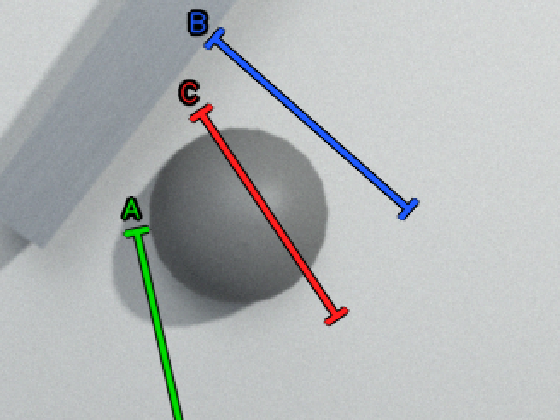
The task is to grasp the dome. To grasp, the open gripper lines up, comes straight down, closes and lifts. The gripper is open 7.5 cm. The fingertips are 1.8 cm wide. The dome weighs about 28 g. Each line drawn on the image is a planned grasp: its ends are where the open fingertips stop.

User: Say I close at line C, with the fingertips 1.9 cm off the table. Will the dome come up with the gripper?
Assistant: No.
